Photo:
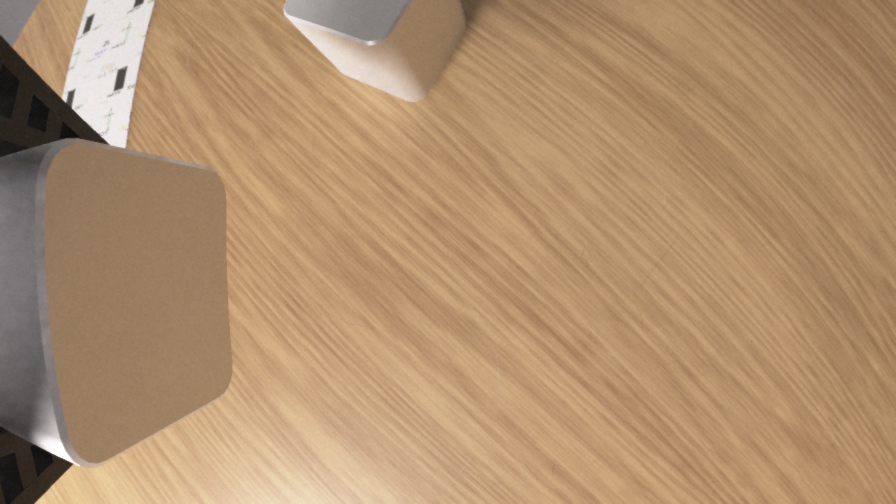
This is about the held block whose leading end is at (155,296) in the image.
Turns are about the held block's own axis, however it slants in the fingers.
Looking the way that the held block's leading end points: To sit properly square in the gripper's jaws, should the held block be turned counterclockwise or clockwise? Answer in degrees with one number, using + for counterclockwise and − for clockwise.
+5
